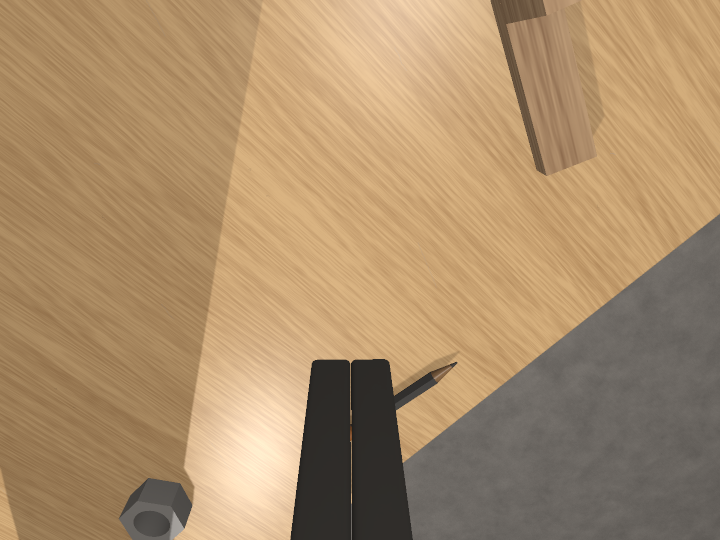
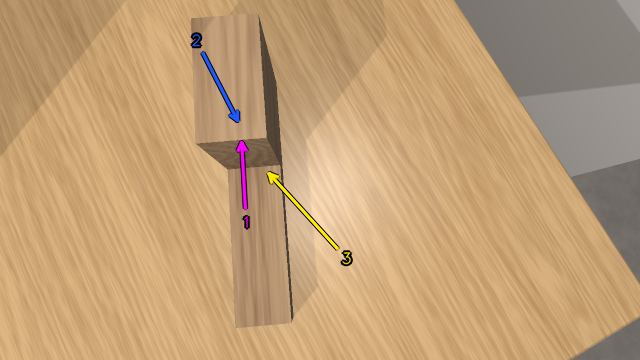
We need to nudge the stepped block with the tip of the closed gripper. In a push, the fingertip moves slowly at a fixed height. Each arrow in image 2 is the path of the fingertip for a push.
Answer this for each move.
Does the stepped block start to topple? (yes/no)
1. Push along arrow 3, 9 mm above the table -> no
